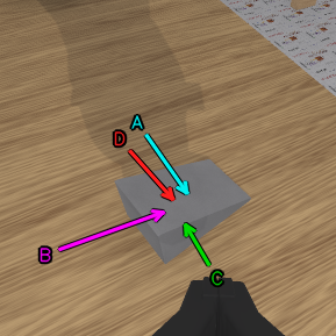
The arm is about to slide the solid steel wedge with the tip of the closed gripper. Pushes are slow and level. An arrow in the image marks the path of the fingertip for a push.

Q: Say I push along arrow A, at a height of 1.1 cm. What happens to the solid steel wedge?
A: It slides, and turns clockwise by about 20° (seen from above).
